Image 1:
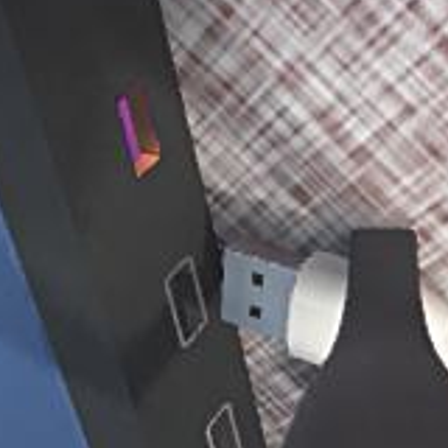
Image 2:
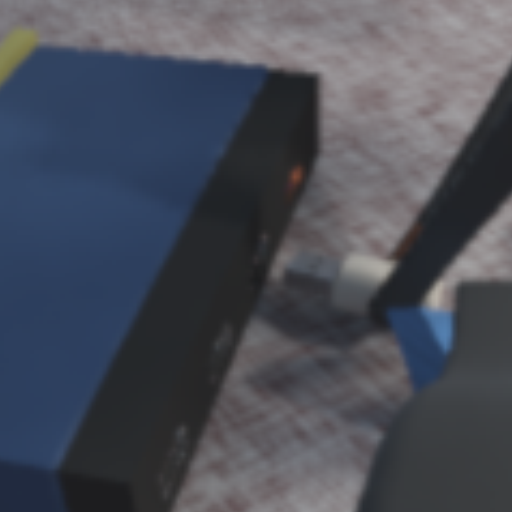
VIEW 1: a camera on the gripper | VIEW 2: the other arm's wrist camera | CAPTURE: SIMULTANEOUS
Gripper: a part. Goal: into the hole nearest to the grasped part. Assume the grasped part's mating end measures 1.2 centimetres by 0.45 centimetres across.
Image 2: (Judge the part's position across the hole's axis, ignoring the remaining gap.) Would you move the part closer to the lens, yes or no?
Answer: Yes

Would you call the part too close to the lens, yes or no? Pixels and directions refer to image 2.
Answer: No

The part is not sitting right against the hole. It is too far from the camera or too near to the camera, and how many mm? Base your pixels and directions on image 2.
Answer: Too far from the camera, by 5 mm.

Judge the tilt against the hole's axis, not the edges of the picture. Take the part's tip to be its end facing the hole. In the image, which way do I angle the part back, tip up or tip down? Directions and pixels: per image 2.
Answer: Tip down

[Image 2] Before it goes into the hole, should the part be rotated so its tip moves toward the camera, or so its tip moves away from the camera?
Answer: It should be rotated so its tip moves toward the camera.

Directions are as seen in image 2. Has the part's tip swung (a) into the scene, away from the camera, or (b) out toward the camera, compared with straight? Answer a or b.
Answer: a
